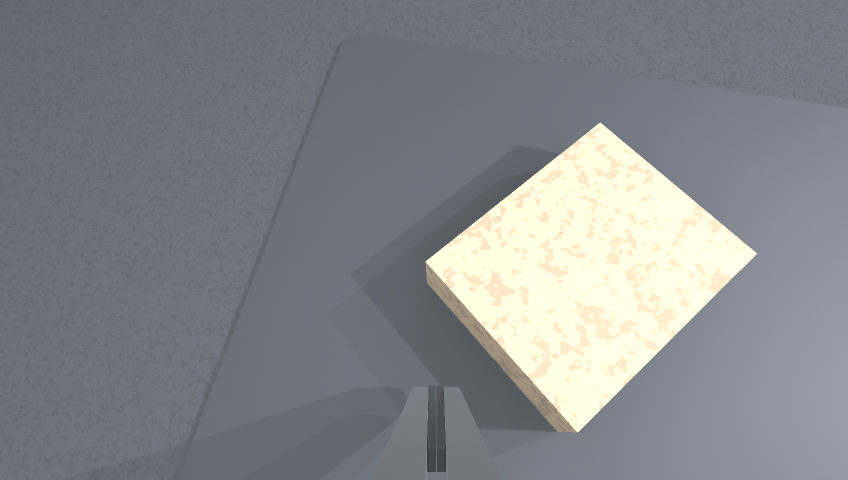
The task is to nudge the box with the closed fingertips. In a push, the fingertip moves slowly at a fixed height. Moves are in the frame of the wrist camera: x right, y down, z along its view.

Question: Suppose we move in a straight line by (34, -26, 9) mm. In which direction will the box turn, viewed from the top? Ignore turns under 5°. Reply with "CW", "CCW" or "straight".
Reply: straight

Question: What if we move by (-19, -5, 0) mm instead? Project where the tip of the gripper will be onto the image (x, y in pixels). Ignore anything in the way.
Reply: (381, 380)
